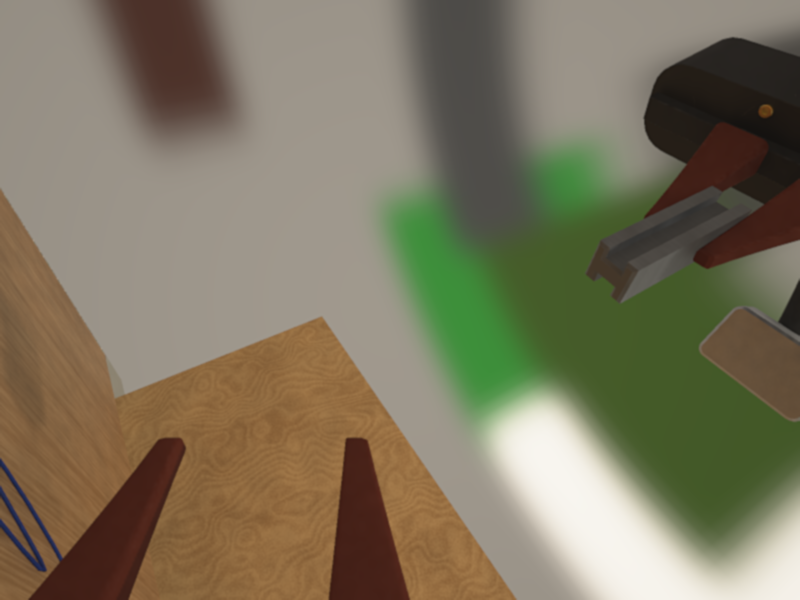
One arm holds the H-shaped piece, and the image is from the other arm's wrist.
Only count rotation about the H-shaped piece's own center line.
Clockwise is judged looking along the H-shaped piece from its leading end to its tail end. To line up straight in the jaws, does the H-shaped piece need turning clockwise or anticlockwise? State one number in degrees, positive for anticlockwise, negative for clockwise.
3
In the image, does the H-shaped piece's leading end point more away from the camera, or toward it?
Toward
